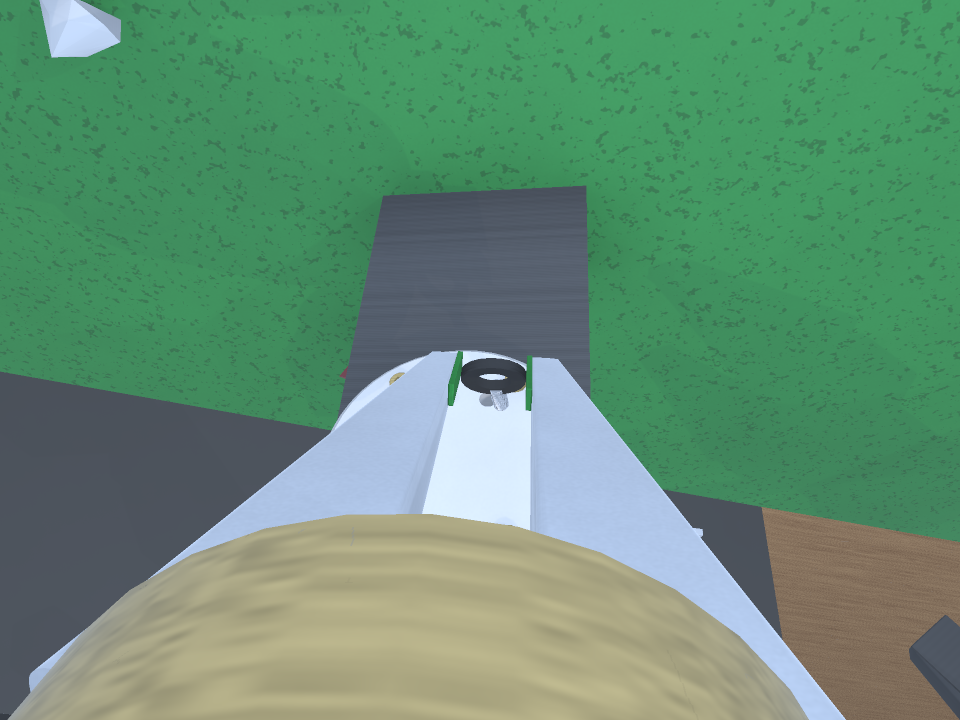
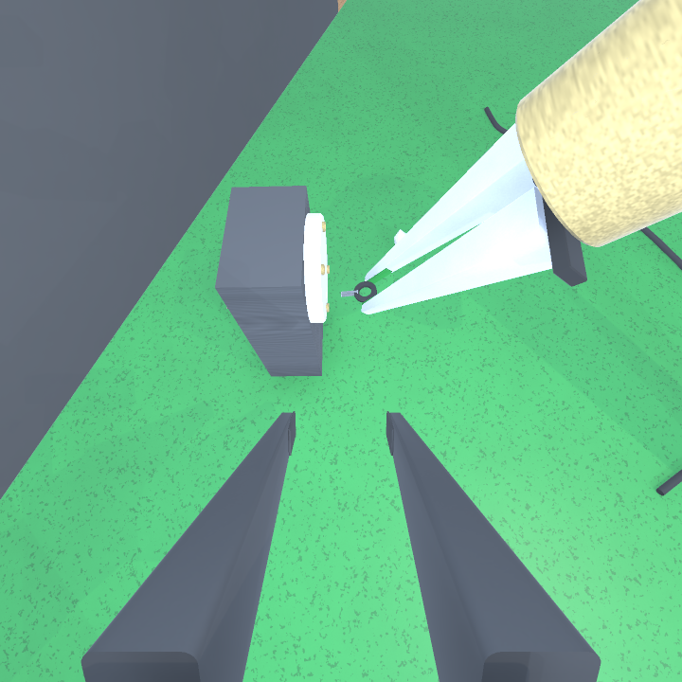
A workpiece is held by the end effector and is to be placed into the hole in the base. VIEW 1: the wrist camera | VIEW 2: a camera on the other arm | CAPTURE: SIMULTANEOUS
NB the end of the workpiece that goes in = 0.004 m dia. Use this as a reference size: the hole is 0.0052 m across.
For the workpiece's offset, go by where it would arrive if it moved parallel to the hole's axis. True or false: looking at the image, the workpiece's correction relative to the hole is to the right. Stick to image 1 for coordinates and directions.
False

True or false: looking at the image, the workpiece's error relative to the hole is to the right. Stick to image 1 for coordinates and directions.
True

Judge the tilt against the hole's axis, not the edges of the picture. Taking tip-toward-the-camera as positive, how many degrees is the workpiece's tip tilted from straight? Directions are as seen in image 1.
-9 degrees

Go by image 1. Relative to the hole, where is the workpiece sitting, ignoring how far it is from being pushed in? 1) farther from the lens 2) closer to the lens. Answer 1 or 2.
2

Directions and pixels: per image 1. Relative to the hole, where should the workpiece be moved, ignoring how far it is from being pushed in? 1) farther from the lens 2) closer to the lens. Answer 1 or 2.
1

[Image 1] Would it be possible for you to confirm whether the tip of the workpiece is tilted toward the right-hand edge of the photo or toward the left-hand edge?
It is tilted toward the right-hand edge.

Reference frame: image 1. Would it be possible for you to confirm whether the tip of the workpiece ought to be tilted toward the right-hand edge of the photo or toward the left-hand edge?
It ought to be tilted toward the left-hand edge.
